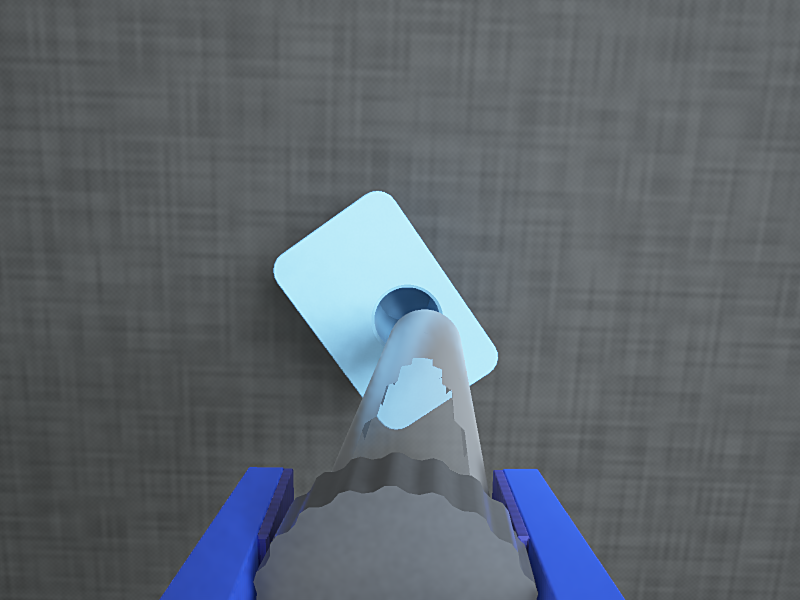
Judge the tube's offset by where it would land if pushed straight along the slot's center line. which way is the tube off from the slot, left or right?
right
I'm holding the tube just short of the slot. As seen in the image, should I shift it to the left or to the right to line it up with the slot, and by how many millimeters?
To the left, 5.3 mm
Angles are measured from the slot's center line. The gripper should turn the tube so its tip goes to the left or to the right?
So the tip goes to the left.
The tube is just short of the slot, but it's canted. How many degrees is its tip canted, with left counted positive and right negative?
-5°
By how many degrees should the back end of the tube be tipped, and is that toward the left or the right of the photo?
5°, toward the right.
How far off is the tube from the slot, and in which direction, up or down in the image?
1.7 mm down
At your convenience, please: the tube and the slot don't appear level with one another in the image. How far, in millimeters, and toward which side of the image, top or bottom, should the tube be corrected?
Toward the top, 1.7 mm
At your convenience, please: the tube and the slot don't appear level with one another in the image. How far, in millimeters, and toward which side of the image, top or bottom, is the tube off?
Toward the bottom, 1.7 mm
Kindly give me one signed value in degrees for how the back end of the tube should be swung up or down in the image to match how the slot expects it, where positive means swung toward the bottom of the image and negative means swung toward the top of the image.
+2°
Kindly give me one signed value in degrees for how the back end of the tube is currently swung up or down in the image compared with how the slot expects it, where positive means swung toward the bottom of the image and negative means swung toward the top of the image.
-2°
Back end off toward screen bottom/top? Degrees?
Toward screen top, 2°
